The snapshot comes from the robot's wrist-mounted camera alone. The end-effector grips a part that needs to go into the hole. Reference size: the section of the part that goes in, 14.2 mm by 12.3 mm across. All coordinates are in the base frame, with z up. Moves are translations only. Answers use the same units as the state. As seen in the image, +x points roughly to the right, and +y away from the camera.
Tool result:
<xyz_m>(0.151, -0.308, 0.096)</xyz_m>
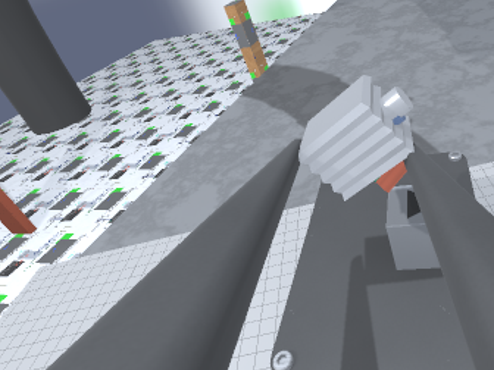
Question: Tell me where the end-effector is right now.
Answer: (0.151, -0.308, 0.096)
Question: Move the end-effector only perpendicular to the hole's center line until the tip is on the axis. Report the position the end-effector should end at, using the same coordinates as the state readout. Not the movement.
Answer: (0.157, -0.305, 0.096)
